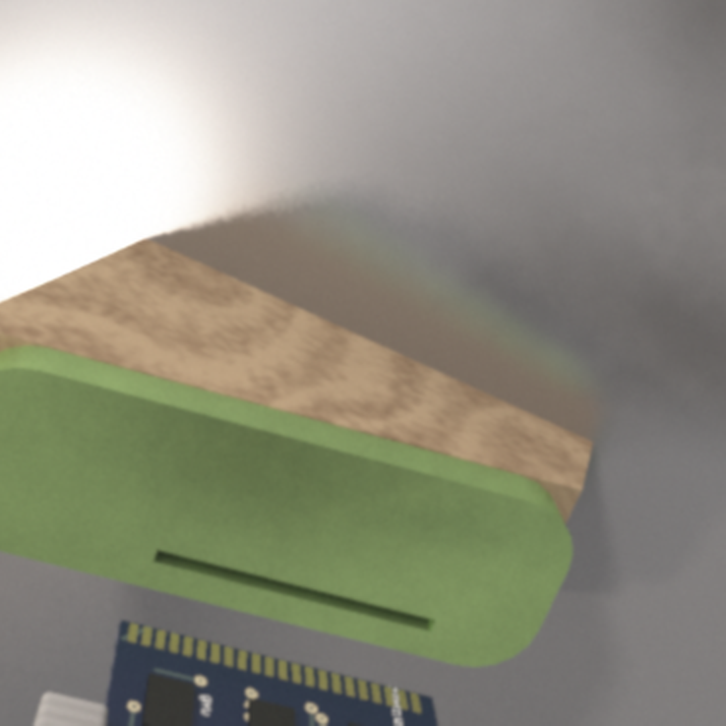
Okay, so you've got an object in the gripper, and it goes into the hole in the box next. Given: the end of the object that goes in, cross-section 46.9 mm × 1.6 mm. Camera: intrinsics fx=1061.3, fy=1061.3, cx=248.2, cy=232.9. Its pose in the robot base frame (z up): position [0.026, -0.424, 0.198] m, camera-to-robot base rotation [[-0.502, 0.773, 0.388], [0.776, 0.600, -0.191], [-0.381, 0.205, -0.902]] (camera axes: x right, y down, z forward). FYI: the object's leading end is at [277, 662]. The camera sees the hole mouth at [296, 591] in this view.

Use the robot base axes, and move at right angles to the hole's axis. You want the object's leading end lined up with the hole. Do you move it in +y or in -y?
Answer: +y
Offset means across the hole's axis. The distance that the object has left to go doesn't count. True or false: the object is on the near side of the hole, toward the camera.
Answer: True
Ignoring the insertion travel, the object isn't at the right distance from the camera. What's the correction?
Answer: Move it farther from the camera.
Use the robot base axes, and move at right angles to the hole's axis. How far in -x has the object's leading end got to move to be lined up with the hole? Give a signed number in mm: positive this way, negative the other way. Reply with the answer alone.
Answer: -1.6
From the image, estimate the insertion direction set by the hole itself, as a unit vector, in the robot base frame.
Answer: [0.10, -0.38, -0.92]
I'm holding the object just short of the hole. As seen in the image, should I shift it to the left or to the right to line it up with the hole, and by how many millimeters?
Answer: To the right, 3.4 mm
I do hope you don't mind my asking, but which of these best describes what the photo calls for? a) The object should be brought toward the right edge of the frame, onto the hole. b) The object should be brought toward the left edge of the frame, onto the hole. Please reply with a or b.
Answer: a
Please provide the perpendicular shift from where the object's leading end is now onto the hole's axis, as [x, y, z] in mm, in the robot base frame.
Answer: [1.6, 4.8, -1.8]
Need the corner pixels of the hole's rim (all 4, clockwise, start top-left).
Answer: [157, 549], [435, 620], [430, 631], [153, 561]
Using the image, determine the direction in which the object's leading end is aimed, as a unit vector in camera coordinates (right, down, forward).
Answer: [0.01, -0.34, 0.94]
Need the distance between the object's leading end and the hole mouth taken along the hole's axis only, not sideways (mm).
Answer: 20.4 mm
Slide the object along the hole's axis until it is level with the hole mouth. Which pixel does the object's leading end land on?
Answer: [274, 571]
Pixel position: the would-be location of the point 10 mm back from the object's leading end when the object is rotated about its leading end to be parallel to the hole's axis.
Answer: [278, 715]
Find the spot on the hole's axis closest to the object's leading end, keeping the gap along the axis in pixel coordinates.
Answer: [301, 683]
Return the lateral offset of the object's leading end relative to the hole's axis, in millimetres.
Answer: 5.4 mm
